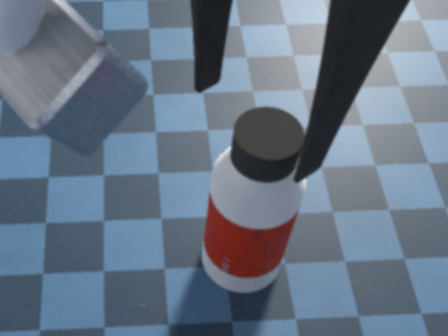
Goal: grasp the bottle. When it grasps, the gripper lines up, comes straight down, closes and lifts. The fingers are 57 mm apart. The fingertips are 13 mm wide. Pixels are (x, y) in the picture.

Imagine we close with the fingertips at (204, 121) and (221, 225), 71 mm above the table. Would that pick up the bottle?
No
